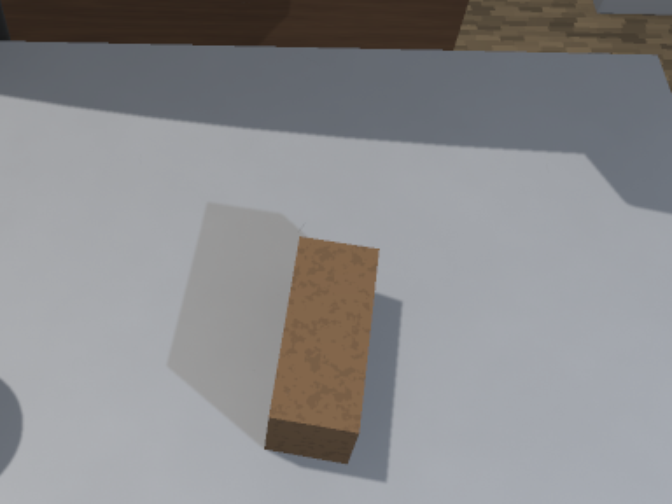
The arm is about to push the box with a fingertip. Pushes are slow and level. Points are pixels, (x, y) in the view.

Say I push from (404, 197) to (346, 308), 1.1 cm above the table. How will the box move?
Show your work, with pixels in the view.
In the view, it goes mostly down.
The center of mass is at (322, 347). Projected to the push's height, it's at (321, 351).
The push's line passes through the center of mass.
Pushing down, through the center of mass, slides it with almost no turn.
Answer: It slides along with almost no turn.
